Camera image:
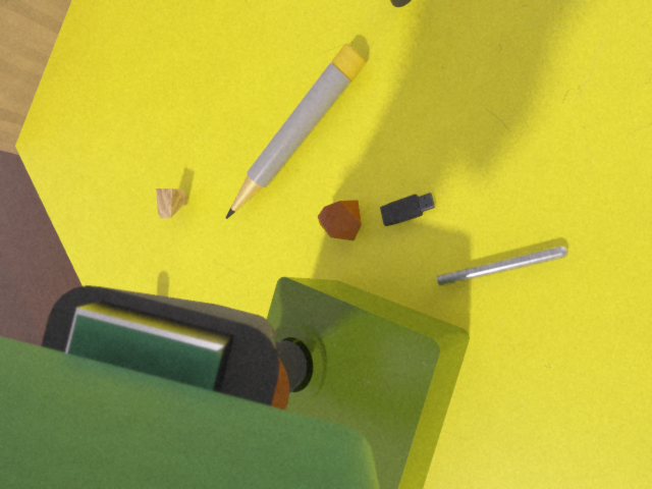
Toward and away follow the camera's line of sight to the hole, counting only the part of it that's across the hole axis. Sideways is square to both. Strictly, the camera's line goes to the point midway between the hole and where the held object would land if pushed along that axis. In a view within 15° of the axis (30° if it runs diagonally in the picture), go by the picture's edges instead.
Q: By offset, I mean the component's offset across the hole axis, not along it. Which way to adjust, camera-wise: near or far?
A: Near.

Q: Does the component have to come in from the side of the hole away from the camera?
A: Yes

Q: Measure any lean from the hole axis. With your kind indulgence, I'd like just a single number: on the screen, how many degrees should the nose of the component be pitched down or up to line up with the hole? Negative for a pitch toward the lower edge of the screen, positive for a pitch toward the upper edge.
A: -8°

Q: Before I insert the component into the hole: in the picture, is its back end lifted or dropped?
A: Dropped

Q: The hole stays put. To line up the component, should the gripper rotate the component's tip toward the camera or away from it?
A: Rotate the tip 11° toward the camera.

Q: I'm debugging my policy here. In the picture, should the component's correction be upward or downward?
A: Downward
